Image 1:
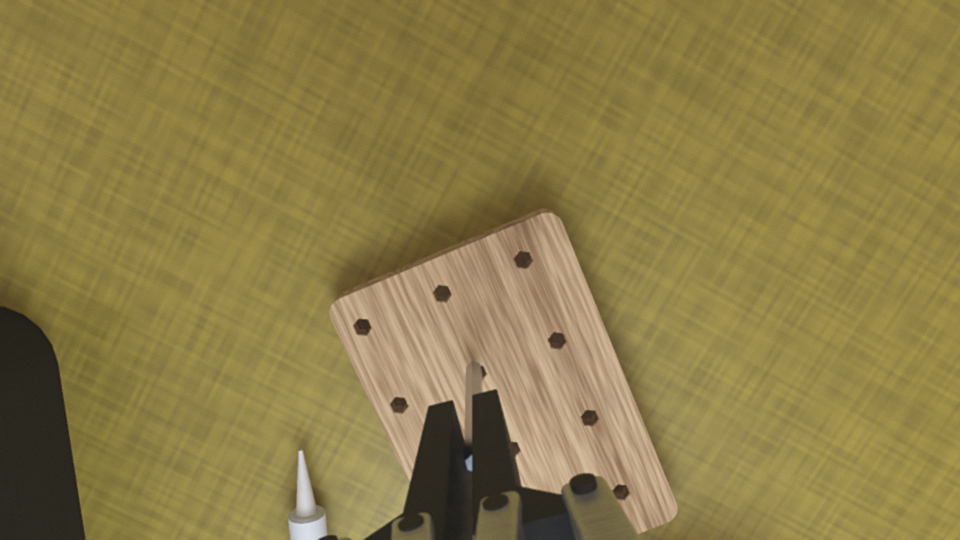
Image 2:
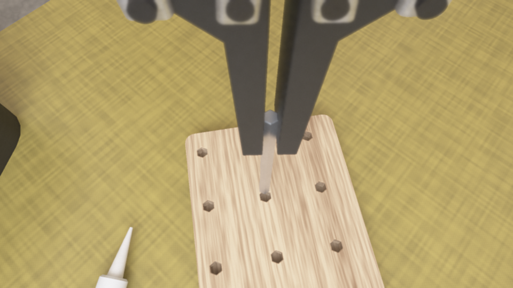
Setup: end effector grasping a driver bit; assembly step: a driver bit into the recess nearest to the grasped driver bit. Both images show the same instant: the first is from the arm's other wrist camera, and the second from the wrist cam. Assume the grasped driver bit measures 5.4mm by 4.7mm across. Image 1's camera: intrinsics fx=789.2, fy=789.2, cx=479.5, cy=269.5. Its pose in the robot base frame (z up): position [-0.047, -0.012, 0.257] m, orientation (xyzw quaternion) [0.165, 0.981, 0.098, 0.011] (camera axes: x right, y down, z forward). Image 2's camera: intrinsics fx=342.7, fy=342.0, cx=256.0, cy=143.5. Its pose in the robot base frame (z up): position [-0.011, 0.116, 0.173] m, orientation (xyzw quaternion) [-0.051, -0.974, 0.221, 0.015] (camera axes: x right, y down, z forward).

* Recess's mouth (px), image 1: (477, 373)
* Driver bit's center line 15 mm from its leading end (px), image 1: (474, 384)

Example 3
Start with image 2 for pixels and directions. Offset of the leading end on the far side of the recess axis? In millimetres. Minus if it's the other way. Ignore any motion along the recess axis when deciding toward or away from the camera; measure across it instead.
+2.6
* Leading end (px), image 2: (264, 189)
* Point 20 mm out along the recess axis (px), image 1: (478, 394)

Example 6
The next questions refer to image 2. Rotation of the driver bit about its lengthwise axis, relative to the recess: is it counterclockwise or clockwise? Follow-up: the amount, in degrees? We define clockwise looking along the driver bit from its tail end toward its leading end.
9 degrees clockwise

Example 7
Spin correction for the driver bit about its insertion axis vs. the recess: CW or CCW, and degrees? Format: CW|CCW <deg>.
CCW 9
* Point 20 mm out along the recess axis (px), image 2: (266, 182)

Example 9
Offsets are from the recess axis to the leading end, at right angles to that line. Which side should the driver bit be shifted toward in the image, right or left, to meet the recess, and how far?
Right, 0.9 mm

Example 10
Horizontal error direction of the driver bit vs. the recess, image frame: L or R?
L
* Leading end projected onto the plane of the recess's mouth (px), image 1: (473, 365)
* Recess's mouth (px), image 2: (265, 196)
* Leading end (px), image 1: (473, 368)
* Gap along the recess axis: 2.7 mm
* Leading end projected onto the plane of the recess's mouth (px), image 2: (264, 190)
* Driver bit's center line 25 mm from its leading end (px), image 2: (265, 170)
